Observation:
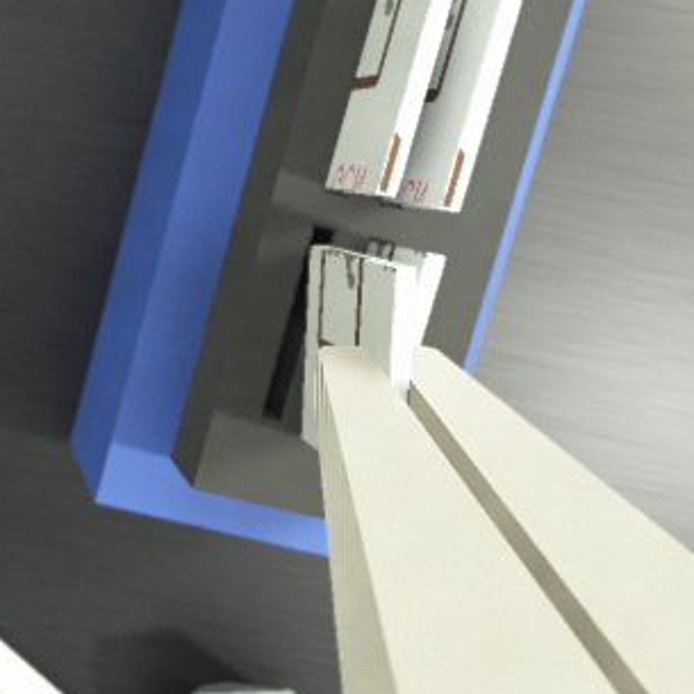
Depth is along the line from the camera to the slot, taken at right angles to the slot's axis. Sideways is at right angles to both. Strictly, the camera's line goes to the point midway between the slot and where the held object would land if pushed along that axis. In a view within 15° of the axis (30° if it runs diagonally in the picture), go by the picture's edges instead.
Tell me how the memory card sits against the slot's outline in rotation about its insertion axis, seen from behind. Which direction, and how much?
Counterclockwise, 13.1 degrees

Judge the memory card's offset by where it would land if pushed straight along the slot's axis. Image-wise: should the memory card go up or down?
Up

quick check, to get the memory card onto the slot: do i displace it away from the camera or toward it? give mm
toward the camera, 3 mm

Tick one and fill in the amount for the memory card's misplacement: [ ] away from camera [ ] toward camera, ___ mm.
Away from camera, 3 mm
